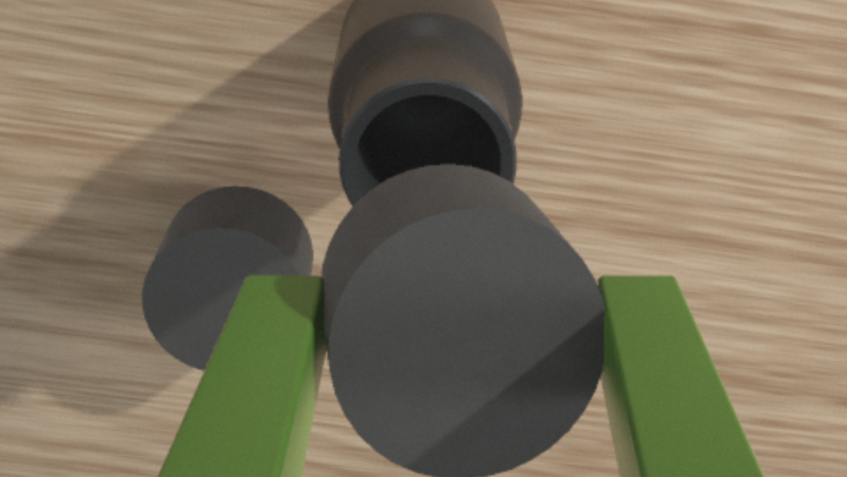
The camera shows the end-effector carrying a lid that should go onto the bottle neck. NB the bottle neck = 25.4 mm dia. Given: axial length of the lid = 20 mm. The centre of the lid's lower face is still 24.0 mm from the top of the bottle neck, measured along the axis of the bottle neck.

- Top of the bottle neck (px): (428, 164)
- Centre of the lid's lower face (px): (442, 283)
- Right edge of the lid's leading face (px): (561, 271)
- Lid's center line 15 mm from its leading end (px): (462, 328)
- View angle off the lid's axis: 21°
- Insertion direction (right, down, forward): [-0.04, -0.28, 0.96]
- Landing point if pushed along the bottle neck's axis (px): (437, 204)
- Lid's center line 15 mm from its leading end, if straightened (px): (446, 346)
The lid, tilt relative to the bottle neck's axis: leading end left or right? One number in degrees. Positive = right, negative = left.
-7
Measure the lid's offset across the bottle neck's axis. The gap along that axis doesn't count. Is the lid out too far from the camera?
Yes
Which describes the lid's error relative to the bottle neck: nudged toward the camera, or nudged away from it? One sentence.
It's nudged away from the camera.
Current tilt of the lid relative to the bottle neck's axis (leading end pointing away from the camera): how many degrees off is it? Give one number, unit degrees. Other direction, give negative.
+8
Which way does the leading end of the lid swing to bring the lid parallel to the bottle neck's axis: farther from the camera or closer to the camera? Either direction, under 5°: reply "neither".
Closer
